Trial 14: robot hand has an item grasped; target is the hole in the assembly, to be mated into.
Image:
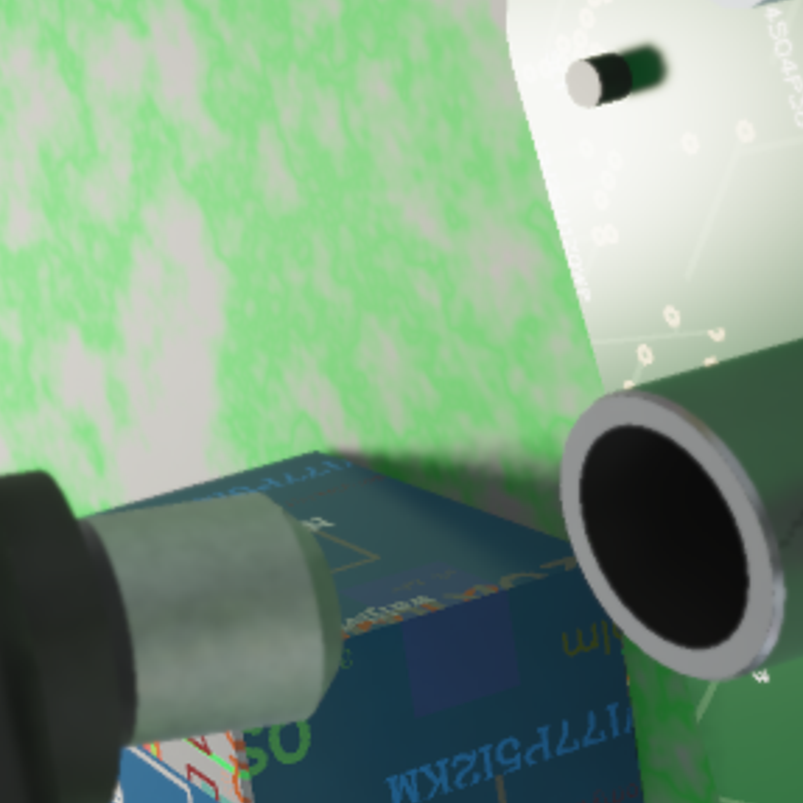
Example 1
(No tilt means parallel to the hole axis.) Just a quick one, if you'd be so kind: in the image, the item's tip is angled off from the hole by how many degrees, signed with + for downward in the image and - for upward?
+8°
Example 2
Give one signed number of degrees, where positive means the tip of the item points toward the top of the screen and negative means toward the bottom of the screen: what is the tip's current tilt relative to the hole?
-8
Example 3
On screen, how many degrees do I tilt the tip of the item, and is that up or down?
8°, up
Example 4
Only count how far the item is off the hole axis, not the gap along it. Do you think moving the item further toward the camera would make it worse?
No
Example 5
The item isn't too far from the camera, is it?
Yes, it is.
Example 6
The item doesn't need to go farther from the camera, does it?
No, it doesn't.
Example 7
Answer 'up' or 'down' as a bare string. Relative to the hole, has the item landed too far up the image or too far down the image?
up
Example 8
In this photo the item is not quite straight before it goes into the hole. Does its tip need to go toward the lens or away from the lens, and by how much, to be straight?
Away from the lens, 7°
